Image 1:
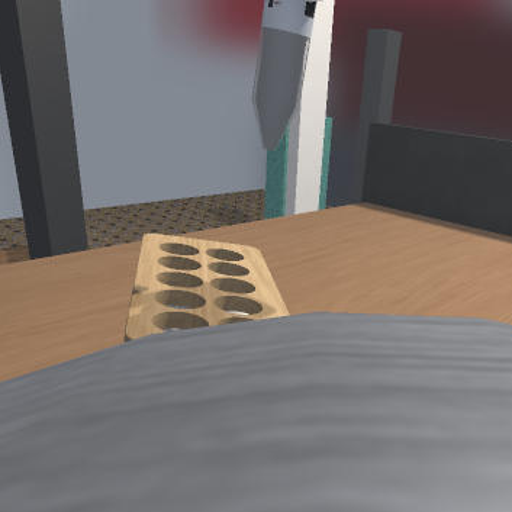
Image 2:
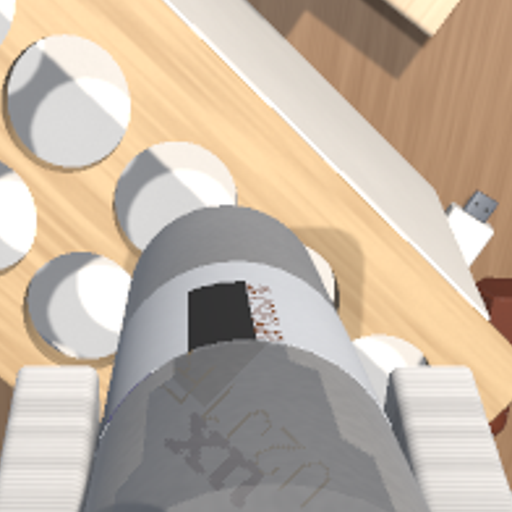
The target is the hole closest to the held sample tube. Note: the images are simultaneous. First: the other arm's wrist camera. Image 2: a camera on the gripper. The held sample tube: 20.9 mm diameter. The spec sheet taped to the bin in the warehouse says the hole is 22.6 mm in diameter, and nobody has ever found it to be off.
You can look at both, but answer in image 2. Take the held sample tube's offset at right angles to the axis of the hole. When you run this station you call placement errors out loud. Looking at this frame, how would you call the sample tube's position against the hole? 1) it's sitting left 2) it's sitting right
2

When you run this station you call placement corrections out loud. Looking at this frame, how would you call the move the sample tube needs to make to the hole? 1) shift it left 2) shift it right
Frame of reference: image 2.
1

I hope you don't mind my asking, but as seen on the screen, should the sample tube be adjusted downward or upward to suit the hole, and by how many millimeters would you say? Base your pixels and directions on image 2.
Downward, 4 mm
